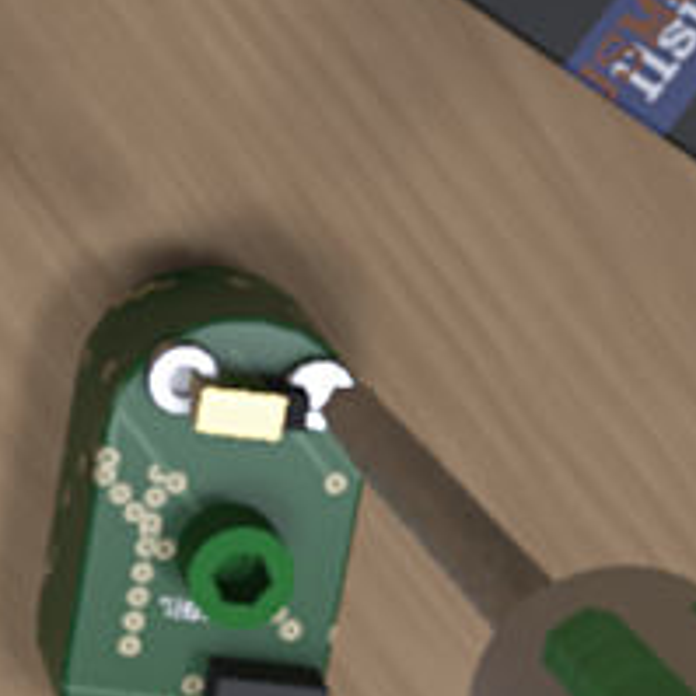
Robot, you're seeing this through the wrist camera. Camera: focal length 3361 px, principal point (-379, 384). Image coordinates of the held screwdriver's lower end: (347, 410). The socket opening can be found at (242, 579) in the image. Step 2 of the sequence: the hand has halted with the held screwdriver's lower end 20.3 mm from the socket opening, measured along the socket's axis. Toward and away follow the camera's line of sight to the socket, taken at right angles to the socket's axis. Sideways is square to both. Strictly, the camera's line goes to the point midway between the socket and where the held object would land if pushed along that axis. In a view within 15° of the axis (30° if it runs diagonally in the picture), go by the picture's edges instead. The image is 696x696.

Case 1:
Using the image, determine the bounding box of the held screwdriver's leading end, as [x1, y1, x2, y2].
[317, 383, 377, 437]
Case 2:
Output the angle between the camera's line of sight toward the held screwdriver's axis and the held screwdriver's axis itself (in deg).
18.7
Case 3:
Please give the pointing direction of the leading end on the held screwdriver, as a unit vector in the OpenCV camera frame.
[-0.01, -0.23, 0.97]
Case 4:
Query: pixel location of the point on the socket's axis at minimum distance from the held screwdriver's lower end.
(291, 671)
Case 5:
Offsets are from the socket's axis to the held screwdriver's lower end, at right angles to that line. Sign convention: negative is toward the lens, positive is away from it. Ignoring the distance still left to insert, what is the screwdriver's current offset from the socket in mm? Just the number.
-15.7
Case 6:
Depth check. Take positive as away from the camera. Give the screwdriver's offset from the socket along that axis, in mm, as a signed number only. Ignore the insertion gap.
-15.7
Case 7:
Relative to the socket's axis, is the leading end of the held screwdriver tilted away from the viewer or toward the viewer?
Away
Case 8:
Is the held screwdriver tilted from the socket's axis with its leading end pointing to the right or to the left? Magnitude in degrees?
1.8° left
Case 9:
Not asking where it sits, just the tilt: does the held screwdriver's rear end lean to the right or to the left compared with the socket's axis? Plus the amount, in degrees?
1.8° right
